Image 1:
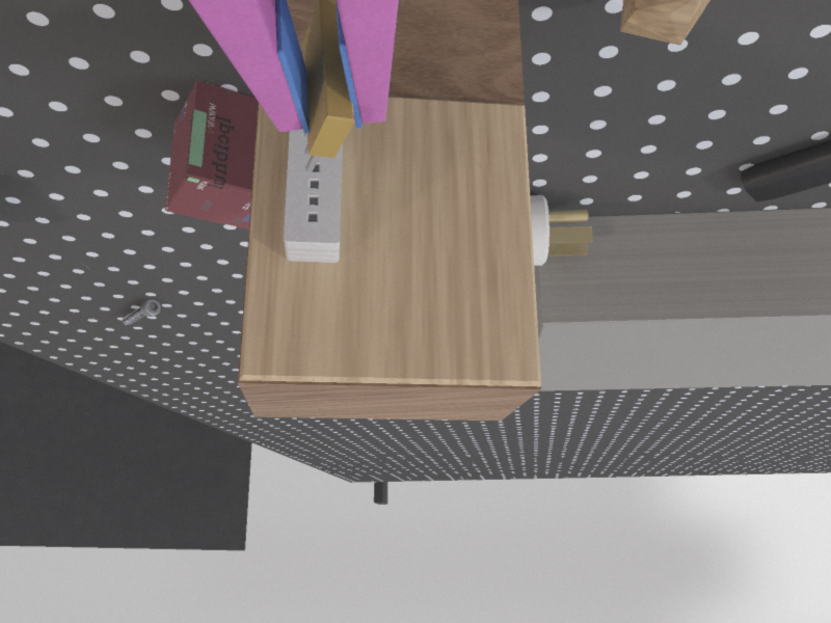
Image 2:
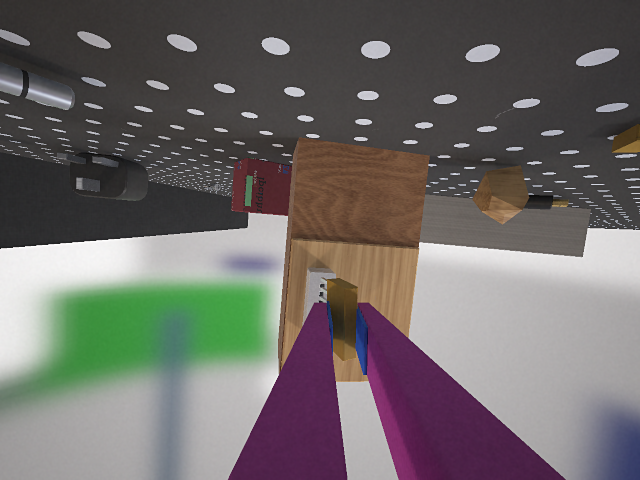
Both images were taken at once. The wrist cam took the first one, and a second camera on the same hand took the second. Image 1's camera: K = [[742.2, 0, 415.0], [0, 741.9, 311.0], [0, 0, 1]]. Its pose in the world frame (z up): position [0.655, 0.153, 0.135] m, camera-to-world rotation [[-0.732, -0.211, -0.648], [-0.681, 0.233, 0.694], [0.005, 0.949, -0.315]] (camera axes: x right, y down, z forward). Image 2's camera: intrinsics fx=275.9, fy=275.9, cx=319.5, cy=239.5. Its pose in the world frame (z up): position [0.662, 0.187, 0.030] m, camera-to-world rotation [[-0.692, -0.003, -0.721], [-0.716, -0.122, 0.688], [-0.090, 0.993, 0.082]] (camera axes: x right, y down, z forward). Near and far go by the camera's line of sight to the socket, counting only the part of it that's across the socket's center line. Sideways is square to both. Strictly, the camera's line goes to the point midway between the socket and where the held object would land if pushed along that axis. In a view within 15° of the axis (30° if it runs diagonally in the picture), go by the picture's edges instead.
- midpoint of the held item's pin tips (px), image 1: [306, 126]
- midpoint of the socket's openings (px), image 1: [314, 175]
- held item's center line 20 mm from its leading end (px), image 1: [335, 60]
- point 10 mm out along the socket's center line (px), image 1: [313, 148]
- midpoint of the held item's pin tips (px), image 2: [321, 302]
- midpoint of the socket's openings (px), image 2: [320, 307]
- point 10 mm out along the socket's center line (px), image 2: [324, 316]
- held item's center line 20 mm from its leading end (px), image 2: [349, 323]
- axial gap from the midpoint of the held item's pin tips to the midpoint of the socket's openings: 9 mm
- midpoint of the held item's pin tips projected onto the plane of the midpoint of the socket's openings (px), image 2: [317, 295]
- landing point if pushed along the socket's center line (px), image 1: [307, 152]
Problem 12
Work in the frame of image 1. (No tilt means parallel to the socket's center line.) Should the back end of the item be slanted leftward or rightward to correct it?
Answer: It should be slanted leftward.
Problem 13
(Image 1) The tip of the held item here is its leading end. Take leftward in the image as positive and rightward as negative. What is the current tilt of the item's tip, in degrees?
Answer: 14°
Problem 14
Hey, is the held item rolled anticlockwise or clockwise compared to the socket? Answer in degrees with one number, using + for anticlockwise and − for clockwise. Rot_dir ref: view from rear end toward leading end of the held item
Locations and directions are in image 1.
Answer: +5
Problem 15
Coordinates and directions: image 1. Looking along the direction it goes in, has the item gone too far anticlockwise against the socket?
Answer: Yes
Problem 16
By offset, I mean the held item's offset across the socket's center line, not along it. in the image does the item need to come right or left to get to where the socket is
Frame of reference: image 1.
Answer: right
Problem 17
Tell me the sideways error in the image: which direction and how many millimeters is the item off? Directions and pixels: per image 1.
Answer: Left, 1 mm
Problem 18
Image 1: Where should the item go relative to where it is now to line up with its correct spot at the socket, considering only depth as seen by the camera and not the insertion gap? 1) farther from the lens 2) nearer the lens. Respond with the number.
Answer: 2
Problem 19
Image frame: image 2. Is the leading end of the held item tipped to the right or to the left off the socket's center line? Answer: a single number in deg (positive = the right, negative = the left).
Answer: -13
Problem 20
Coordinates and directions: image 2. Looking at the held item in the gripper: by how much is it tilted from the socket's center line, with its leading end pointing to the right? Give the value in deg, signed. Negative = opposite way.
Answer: -13
